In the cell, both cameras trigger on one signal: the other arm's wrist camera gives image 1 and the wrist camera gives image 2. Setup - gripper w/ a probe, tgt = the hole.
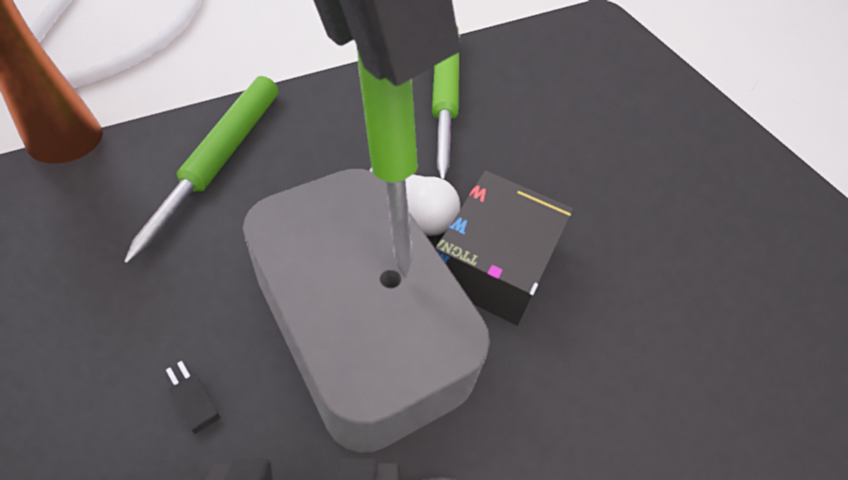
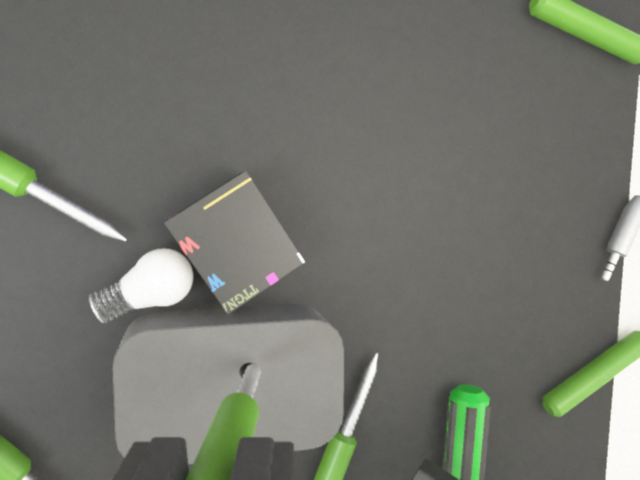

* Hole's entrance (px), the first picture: x=390, y=279
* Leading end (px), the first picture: x=405, y=277
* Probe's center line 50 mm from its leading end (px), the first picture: x=390, y=125
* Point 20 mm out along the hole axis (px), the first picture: x=393, y=239
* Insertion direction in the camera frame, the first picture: [-0.08, 0.58, 0.81]
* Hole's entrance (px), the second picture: x=248, y=371
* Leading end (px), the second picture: x=256, y=363
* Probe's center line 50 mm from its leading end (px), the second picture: x=231, y=432
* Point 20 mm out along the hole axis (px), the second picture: x=255, y=393
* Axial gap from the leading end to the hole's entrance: 2.2 mm
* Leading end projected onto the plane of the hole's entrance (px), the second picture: x=255, y=361
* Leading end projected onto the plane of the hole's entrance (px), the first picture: x=404, y=281
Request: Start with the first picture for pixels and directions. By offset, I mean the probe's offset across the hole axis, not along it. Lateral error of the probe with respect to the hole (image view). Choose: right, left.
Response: Right
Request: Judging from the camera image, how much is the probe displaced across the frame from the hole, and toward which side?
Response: 4.2 mm toward the right
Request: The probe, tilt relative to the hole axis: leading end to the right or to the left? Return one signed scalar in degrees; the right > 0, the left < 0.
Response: 8
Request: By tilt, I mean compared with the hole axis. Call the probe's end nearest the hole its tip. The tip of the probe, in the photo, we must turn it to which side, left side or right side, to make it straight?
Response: left
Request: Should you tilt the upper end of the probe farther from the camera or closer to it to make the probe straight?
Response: closer
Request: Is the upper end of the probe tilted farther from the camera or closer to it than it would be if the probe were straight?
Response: farther
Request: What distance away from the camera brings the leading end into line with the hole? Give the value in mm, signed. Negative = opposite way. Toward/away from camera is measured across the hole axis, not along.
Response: 0.3
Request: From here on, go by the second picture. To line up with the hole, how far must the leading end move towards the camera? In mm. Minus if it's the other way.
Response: -2.5
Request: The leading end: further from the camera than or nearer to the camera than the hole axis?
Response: Nearer
